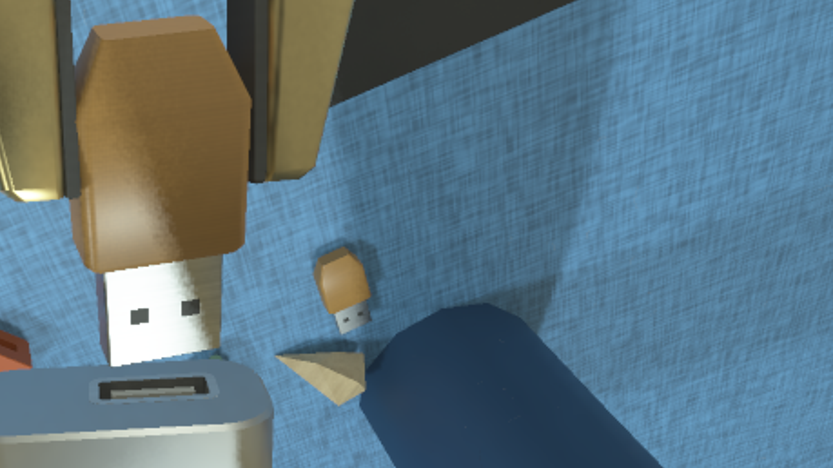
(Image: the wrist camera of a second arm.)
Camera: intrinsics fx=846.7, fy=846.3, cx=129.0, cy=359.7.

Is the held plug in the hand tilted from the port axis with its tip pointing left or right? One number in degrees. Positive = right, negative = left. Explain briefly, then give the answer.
Tip at (160, 347)
30 mm back along its center line: (153, 55)
If it were straight, that would be at (151, 42)
The difference has a component of 1.0 px right
At about 11.38 px/mm, that's 1.0 / 11.38 = 0.1 mm
Its rear end leans asin(0.1 / 30) = 0° that way
So: 0
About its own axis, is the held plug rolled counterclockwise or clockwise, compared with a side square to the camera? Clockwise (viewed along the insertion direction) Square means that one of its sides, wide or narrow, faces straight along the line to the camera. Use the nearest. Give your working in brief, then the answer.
Across its tip, its midline runs from (104, 356) to (214, 337)
Square to the camera, that would run from (103, 348) to (217, 345)
So it's rolled about 15° counterclockwise
So: counterclockwise
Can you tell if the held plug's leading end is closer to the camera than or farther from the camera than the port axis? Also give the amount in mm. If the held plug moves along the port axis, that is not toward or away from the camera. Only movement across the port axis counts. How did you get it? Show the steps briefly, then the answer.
Tip at (160, 347), port at (153, 388)
Gap along the axis ≈ 7.0 mm
Pushed straight in, it lands at (161, 407)
Its miss has a component of 19.1 px closer to the camera
Scale that way ≈ 3.85 px/mm
Offset = 19.1 / 3.85 = 5.0 mm
So: 5.0 mm closer
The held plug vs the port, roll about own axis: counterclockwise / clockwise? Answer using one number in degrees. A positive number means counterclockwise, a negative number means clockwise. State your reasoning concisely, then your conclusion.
Across its tip, its midline runs from (104, 356) to (214, 337)
Matched to the port, that would run from (103, 350) to (216, 343)
So it's rolled about 11° counterclockwise
So: 11
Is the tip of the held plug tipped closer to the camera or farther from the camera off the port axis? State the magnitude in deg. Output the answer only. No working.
13° farther
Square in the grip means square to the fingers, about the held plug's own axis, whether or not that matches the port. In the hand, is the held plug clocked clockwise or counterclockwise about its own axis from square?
clockwise
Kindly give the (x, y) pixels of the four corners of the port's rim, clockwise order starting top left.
(98, 382), (204, 376), (210, 394), (98, 400)
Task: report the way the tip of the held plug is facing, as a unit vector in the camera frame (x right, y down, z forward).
[0.04, 0.81, 0.58]
